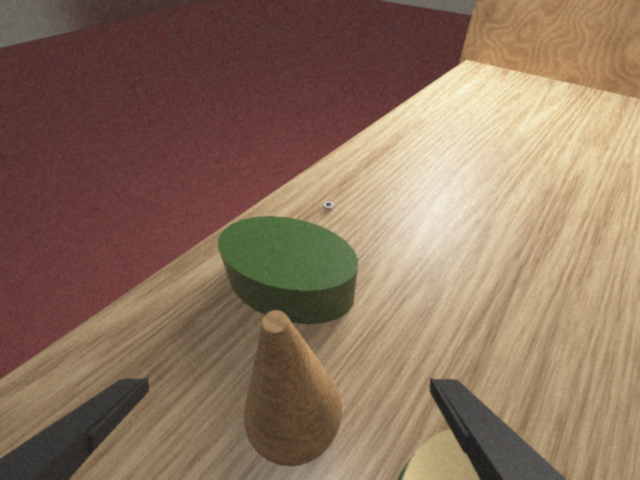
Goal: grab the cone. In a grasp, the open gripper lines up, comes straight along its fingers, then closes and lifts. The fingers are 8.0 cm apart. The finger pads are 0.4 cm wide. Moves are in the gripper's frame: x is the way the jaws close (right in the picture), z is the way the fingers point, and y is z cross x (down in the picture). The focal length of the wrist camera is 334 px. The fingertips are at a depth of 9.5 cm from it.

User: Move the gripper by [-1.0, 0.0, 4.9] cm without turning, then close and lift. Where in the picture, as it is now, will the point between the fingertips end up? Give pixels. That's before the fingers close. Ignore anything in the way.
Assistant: [278, 323]

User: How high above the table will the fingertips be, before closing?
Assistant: 9.9 cm

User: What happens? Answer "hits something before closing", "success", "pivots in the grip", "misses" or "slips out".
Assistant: success

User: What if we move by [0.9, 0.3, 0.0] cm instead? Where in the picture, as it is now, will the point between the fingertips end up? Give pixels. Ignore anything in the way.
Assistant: [319, 395]

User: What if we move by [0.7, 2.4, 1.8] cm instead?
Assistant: [314, 421]

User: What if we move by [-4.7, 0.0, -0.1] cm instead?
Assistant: [122, 386]

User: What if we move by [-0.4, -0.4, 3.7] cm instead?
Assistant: [287, 325]
